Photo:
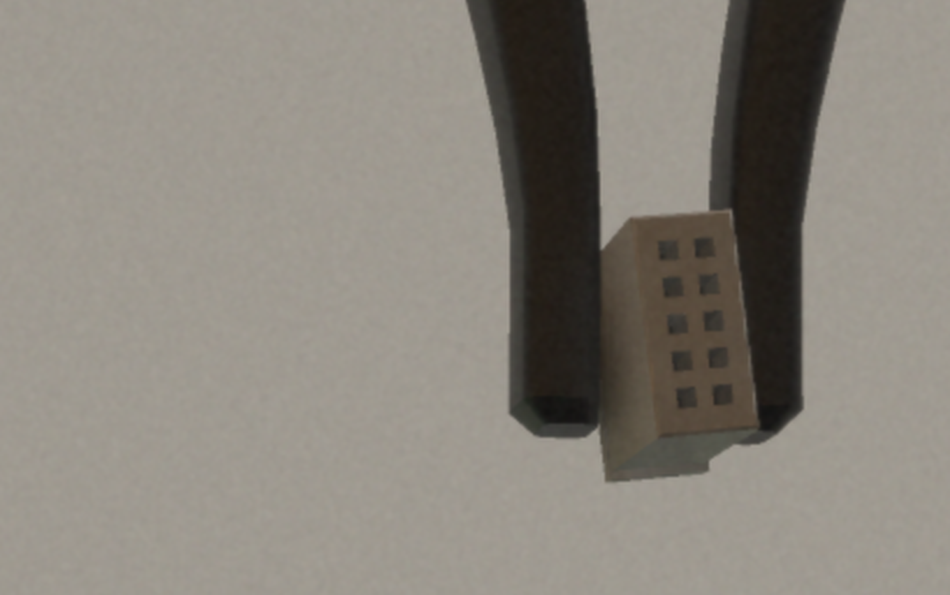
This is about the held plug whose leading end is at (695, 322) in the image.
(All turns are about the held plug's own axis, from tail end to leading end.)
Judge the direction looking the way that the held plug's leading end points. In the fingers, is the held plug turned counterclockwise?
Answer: No

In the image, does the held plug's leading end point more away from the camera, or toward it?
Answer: Toward

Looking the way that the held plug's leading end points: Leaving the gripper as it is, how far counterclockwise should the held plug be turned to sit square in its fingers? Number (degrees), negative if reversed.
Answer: 7
